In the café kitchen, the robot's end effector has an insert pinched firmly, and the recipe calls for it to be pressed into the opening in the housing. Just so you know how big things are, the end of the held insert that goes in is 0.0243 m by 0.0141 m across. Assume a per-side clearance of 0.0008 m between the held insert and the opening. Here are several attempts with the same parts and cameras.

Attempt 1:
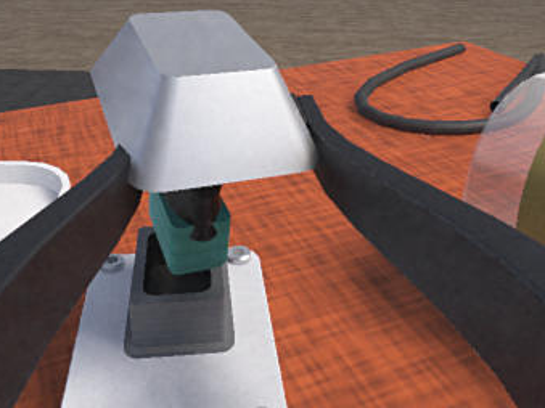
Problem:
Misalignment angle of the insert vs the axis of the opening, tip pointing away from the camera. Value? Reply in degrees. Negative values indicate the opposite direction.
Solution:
7
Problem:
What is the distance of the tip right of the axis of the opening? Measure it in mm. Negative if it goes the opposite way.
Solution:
2.3
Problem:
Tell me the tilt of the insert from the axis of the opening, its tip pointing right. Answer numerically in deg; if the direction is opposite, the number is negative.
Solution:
-5
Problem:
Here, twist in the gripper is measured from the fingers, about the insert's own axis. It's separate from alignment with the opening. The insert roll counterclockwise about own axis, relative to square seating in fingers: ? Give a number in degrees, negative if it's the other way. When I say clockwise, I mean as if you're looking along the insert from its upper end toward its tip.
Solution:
15
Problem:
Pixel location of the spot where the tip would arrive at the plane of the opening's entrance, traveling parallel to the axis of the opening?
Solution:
[187, 256]
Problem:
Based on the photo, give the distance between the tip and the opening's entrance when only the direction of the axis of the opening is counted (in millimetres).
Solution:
5.1

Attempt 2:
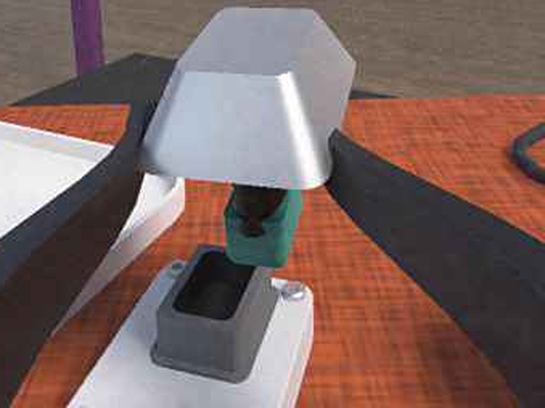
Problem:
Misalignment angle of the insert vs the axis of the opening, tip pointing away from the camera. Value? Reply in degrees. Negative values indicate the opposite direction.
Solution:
7
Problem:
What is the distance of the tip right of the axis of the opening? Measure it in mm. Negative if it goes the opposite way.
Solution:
12.9
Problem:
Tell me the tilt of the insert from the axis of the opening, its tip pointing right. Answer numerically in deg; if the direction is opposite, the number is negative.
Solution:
3
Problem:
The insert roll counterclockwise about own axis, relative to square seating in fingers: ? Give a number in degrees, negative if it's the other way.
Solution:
-20
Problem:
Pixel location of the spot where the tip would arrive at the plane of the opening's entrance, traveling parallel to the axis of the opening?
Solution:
[268, 287]
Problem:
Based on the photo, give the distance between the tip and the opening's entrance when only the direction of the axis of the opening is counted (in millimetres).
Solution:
15.5

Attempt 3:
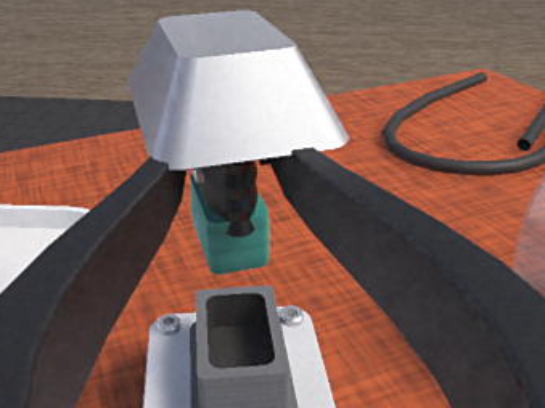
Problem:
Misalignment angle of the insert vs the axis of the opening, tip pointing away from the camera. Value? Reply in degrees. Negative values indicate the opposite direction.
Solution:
0
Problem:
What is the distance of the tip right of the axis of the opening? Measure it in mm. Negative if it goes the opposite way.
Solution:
-1.7
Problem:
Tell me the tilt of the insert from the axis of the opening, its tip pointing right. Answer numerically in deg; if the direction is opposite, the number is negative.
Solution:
0
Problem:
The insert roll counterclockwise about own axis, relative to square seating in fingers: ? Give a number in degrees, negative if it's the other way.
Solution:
10
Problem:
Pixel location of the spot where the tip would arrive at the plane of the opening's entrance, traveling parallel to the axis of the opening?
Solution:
[232, 332]
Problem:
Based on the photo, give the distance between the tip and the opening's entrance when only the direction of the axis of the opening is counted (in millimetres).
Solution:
25.3

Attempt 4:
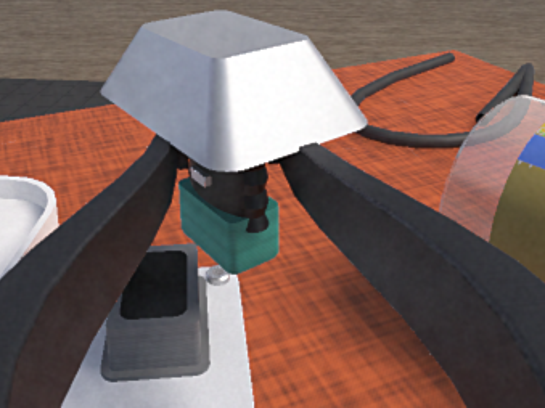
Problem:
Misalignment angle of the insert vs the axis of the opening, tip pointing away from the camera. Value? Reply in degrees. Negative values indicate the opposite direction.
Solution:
0
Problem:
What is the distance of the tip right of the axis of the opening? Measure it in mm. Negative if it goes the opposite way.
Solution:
18.2
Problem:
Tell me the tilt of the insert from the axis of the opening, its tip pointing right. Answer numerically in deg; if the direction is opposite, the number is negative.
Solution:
0
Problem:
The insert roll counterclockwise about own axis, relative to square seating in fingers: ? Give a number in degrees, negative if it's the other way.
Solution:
30
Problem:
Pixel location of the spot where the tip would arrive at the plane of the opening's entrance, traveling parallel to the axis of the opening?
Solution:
[229, 286]
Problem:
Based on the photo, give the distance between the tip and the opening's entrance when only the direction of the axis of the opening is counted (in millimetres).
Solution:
12.2

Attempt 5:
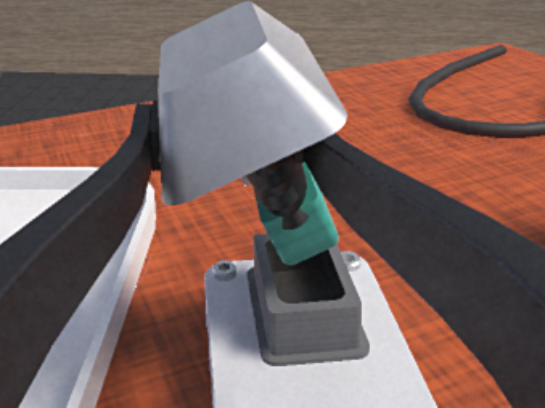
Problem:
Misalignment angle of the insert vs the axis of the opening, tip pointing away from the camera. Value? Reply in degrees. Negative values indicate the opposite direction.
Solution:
7
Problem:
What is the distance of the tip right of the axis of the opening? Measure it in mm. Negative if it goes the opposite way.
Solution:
0.3
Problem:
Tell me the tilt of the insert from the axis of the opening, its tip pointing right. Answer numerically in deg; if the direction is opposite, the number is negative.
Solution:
23
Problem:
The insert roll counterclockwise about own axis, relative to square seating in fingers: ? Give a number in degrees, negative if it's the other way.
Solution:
1
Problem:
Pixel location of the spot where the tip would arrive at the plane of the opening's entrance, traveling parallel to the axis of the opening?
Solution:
[304, 266]
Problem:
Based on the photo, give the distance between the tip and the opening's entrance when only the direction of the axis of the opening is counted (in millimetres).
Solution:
11.3

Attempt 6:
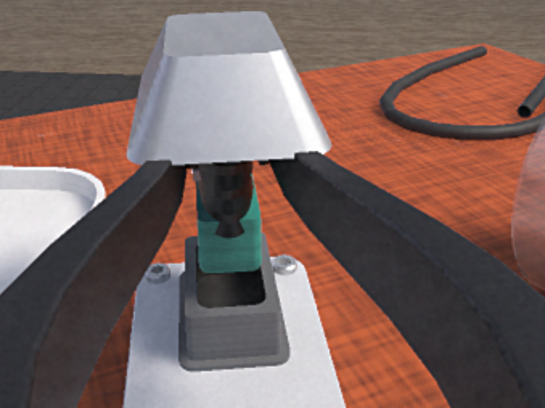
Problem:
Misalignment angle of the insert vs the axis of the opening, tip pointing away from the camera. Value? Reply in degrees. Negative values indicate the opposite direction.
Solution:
0
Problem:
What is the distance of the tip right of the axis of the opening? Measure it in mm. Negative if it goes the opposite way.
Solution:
0.0
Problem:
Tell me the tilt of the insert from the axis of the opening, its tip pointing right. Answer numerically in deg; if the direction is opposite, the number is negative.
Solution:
0
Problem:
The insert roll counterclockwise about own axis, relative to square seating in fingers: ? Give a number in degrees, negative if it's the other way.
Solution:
0
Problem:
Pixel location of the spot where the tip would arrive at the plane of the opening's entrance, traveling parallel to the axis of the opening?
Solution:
[228, 270]
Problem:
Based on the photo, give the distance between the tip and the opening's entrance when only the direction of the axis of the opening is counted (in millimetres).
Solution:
7.7

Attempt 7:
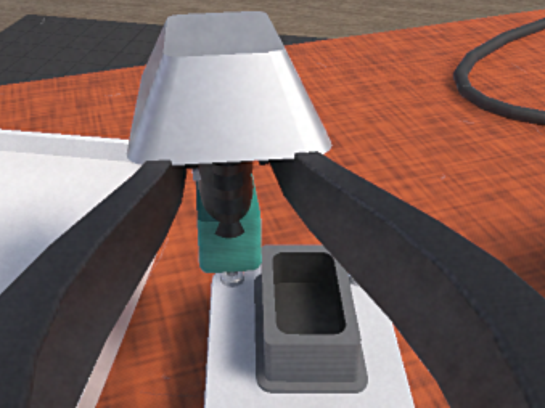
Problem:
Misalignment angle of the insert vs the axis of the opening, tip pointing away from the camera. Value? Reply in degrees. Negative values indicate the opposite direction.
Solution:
-7
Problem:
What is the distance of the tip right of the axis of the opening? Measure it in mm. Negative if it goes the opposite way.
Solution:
-18.9
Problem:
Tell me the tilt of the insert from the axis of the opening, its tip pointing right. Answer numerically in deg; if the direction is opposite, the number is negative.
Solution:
1
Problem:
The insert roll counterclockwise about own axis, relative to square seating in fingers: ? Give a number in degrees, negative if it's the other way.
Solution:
0
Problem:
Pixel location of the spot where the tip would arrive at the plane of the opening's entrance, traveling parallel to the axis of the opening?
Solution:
[228, 280]
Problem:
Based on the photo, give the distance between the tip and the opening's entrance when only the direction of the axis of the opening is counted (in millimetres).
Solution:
11.6

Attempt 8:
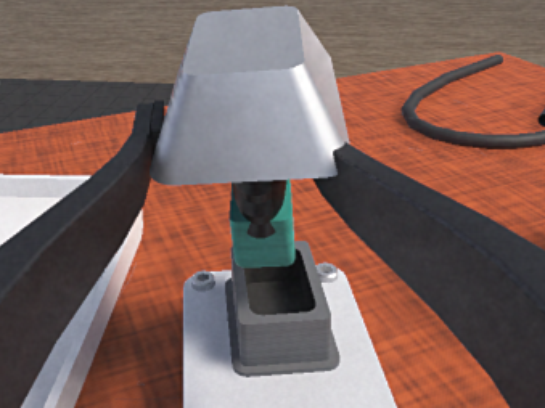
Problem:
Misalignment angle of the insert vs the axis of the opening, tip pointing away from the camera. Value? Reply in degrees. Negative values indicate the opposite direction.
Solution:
7
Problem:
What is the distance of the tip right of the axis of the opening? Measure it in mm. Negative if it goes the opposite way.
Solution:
-2.7
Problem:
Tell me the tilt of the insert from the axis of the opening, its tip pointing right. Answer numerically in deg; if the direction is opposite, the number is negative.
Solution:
4
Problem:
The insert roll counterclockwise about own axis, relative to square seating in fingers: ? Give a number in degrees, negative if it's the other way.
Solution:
-7
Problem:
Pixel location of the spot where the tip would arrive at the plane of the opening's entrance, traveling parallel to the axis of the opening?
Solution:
[266, 279]
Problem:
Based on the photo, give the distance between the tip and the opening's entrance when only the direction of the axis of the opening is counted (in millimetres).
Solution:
12.9
